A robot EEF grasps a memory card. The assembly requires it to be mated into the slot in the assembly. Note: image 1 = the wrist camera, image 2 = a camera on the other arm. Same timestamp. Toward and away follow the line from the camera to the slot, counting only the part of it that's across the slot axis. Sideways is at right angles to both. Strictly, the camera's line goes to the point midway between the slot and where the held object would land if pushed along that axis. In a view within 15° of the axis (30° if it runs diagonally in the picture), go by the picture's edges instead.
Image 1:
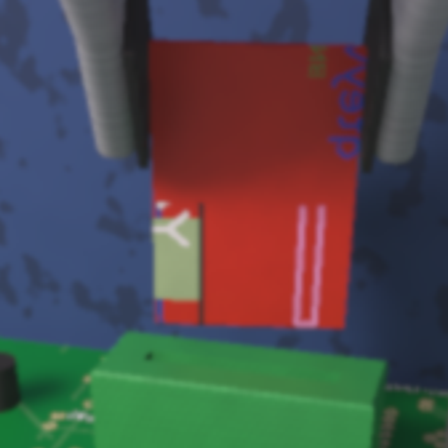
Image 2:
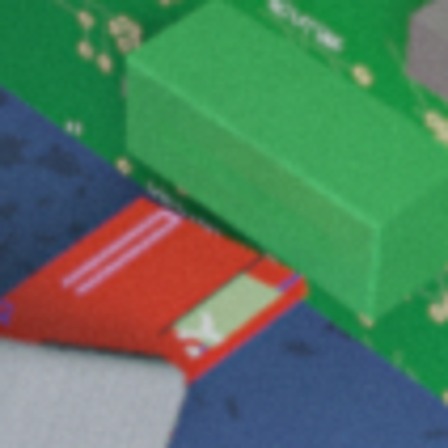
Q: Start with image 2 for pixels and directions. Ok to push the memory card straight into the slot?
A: Not yet. Roll the memory card 13.0° clockwise, as seen from its tail end. Move the memory card 3.5 mm toward the top of the picture and 4.4 mm to the near side. Then guide it straight in.

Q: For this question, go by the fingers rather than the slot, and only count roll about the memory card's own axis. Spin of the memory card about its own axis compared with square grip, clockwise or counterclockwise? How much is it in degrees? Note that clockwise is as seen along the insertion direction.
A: 0.0°

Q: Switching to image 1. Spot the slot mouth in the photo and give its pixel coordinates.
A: (241, 366)

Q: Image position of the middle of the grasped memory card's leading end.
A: (249, 324)

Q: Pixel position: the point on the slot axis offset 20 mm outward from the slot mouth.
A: (244, 202)

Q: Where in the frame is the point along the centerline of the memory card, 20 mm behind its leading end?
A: (254, 158)

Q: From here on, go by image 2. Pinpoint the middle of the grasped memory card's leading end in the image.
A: (223, 243)

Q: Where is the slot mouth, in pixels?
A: (244, 187)

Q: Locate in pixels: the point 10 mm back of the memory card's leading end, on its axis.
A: (154, 294)

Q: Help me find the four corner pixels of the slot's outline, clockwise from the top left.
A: (159, 118), (334, 238), (333, 259), (159, 139)

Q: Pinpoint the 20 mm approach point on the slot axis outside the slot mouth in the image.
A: (103, 283)

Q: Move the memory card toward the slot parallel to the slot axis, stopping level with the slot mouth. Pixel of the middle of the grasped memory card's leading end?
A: (245, 228)

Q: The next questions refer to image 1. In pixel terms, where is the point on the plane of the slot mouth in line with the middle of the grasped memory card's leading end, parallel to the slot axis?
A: (249, 348)
